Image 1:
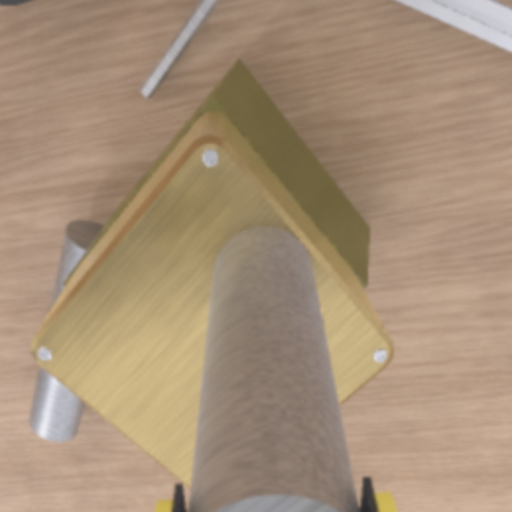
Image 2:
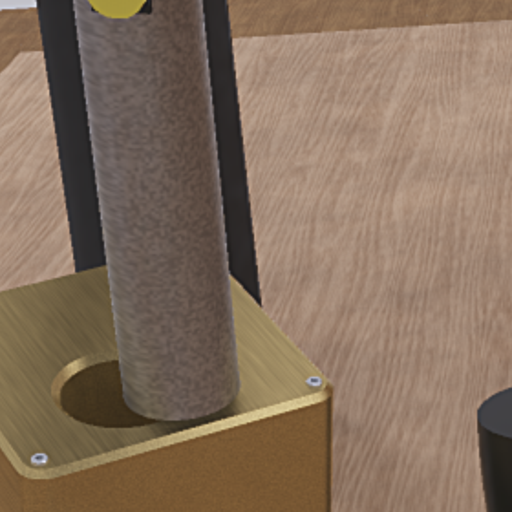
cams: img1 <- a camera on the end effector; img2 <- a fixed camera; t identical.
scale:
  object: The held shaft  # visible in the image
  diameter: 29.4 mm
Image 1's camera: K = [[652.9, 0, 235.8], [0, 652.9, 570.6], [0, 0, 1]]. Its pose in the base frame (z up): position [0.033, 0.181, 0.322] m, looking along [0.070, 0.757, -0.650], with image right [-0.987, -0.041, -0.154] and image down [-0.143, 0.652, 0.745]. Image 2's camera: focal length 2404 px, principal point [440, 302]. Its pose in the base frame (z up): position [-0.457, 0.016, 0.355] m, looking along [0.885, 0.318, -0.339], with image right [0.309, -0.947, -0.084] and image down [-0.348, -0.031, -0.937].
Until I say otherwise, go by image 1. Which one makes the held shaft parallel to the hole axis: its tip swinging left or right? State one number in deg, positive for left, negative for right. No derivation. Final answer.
2
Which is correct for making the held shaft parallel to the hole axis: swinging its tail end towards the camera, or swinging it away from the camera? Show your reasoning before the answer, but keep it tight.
If it were straight, the held shaft would be seen about 16° from end-on
It's seen about 20° from end-on
Its tail end leans 20 - 16 = 4° away from the camera, so its tip points towards the camera
Final answer: Towards
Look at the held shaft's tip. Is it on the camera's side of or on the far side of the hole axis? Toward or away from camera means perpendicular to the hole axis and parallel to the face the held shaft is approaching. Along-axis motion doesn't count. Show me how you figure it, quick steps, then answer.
Image 1: tip at [262, 280], hole at [266, 331]
Image 2: tip at [182, 389], hole at [123, 387]
Let g be the gap along the axis, d the offset away from image 1's camera, and s the offset to the right in image 1
s ≈ 1.3 mm
In image 1 it looks -13.9 mm out along the axis: 0.33 g + 0.94 d - 0.01 s = -13.9
In image 2 it looks -1.2 mm out along the axis: 0.83 g + 0.12 d - 0.54 s = -1.2
Solving: g = 1.6 mm, d = -15.3 mm
Final answer: Camera's side
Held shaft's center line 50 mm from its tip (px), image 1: [266, 361]
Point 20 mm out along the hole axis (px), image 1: [269, 356]
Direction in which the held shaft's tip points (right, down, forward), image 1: [0.01, -0.70, 0.71]
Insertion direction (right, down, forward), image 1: [-0.01, -0.63, 0.77]
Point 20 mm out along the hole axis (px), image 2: [120, 320]
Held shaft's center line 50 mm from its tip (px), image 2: [161, 212]
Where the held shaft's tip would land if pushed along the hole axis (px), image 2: [182, 394]
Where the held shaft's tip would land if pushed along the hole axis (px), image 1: [262, 279]
